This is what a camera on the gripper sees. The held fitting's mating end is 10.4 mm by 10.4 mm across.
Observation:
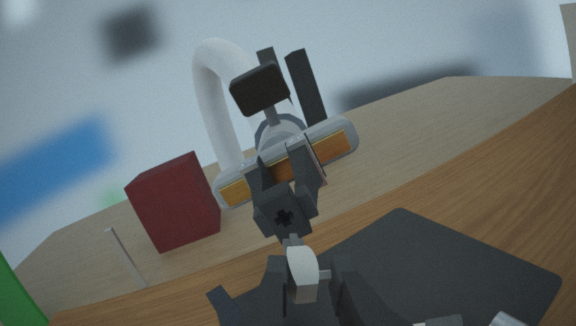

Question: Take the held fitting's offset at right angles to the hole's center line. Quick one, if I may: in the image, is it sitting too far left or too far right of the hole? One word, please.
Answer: right
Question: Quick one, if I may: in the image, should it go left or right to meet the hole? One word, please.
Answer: left
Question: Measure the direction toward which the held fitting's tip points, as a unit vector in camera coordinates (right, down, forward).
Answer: [-0.14, -0.35, 0.93]
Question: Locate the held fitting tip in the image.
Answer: (292, 241)
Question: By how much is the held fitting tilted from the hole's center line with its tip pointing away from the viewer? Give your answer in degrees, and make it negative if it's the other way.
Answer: -3
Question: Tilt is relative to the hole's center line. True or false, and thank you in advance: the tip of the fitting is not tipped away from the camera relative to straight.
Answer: True
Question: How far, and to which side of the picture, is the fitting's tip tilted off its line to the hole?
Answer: 4° to the left
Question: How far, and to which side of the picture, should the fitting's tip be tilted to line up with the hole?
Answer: 4° to the right
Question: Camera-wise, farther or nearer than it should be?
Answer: Nearer
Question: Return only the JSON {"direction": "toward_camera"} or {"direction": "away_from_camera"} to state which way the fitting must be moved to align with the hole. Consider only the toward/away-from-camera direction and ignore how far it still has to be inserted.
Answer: {"direction": "away_from_camera"}
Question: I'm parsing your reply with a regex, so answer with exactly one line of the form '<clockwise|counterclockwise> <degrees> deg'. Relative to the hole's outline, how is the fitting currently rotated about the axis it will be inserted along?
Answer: clockwise 28 deg
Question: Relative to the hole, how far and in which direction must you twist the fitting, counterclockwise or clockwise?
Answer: Twist it 28° counterclockwise.
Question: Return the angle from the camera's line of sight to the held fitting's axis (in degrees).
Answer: 38 deg
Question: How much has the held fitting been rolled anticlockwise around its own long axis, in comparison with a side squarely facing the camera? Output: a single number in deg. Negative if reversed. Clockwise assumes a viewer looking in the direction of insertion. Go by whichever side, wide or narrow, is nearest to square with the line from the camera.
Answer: -14
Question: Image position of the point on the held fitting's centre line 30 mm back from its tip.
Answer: (303, 281)
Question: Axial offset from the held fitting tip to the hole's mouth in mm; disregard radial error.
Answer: 26.8 mm
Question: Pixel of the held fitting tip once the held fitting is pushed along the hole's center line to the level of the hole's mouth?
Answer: (288, 216)
